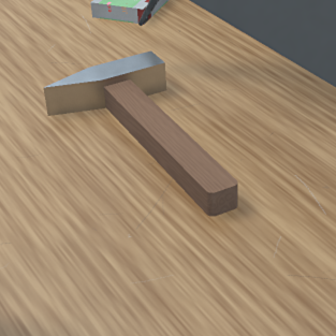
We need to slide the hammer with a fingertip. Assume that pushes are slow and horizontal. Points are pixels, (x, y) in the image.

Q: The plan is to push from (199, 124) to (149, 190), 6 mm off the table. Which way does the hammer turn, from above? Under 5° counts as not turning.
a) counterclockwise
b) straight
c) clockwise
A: c
